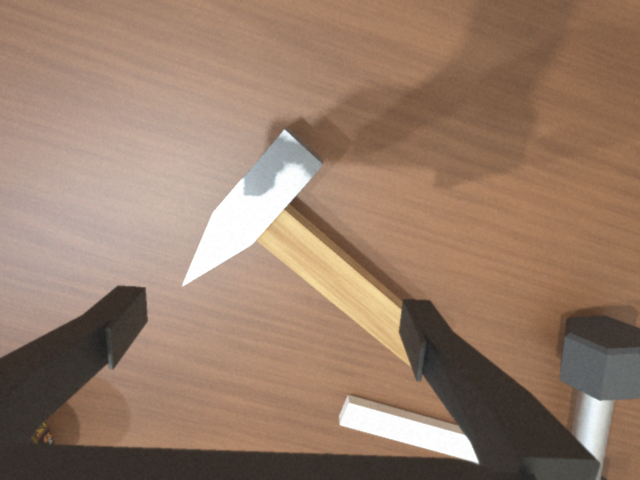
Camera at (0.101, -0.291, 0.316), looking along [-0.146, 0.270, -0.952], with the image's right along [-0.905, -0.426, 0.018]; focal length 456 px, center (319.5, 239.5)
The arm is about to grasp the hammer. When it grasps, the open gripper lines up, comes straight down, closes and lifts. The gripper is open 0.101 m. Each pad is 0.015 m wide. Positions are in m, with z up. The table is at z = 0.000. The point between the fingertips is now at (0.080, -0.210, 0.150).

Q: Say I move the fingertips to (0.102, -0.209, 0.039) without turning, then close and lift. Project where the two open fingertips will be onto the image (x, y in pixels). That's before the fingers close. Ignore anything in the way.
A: (174, 212) and (336, 220)

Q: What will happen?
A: The fingers miss it, and close on air.
